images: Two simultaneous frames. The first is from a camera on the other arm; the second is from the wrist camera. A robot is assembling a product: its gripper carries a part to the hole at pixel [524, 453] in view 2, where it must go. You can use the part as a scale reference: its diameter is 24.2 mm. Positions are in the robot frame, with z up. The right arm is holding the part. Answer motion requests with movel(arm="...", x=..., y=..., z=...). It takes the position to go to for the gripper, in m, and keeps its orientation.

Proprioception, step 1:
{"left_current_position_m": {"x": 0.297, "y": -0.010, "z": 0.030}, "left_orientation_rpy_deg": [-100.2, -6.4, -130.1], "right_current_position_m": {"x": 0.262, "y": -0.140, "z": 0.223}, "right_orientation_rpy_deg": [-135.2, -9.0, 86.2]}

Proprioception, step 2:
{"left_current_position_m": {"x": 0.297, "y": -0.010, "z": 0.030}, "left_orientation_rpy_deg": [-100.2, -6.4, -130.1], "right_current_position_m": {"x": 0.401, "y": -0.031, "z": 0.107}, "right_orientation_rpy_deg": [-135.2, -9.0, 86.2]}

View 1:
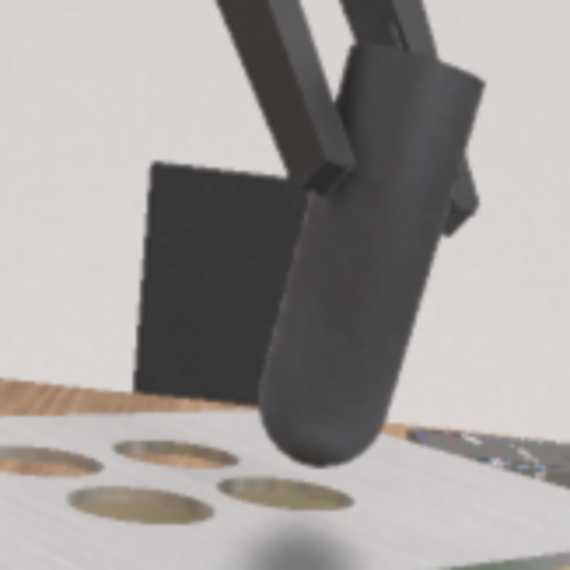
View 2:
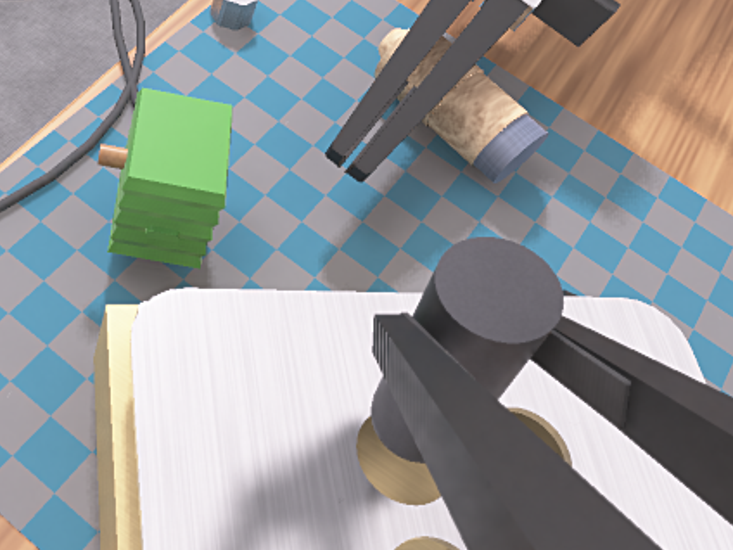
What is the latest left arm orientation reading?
[-100.2, -6.4, -130.1]

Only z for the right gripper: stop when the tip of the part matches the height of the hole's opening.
movel(arm="right", x=0.401, y=-0.031, z=0.101)

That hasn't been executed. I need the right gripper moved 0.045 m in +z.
movel(arm="right", x=0.401, y=-0.031, z=0.152)

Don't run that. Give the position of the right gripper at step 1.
{"x": 0.262, "y": -0.140, "z": 0.223}

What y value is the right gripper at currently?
-0.031 m
